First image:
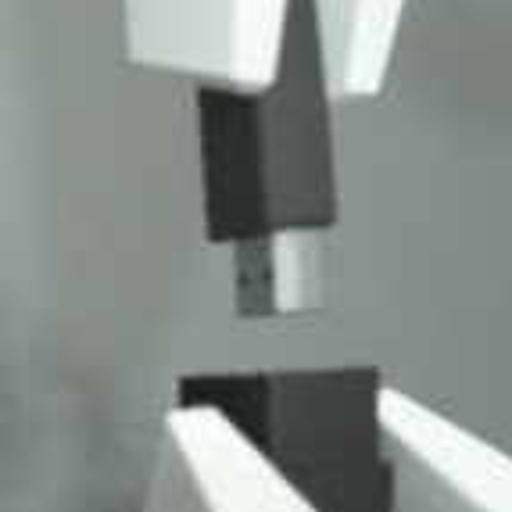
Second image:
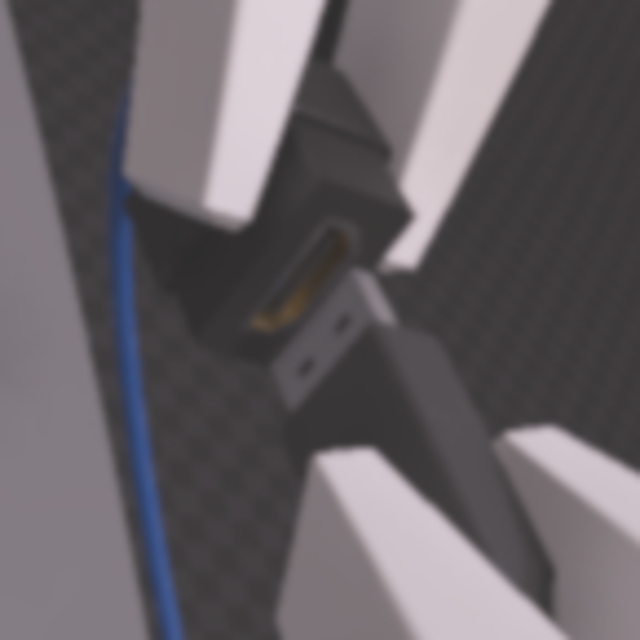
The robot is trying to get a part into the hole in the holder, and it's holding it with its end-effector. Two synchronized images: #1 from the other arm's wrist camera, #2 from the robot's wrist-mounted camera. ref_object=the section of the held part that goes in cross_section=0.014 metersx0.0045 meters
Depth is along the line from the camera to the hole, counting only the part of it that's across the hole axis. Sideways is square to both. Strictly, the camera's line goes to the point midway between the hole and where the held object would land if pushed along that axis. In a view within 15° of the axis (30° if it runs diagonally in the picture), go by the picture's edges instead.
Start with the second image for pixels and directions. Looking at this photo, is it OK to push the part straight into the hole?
Yes. It's lined up and straight, so slide it straight in.
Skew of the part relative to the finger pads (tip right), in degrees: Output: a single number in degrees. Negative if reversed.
1.0
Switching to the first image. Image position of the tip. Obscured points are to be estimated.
(273, 315)
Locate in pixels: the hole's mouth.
(274, 372)
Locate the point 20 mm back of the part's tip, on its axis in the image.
(263, 137)
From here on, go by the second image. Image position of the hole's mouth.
(306, 281)
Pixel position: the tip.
(326, 321)
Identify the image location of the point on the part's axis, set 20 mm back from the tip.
(395, 466)
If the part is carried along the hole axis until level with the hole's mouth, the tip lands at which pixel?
(305, 281)
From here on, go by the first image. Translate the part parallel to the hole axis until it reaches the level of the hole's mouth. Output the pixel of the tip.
(274, 372)
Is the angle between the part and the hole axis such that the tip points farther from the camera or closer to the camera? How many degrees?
closer, 0.1°
